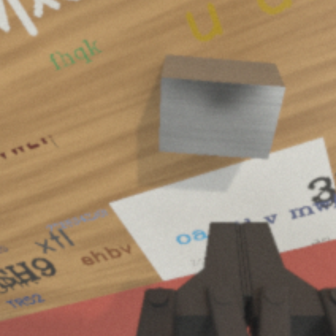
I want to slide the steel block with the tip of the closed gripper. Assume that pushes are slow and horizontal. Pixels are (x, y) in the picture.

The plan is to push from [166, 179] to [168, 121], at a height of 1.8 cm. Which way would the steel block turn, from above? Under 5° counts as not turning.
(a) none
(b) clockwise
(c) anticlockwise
b
